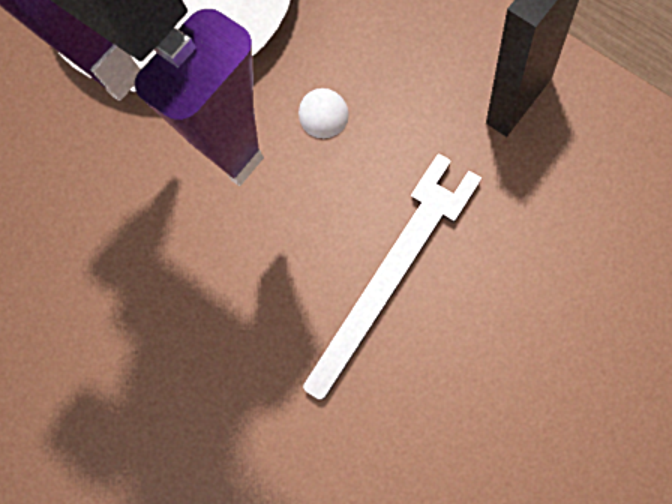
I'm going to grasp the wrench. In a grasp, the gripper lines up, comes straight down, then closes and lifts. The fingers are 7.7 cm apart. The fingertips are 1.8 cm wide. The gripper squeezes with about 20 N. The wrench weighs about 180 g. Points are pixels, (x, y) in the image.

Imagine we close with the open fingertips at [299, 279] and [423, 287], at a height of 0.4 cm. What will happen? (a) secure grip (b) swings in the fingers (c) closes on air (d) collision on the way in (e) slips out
a
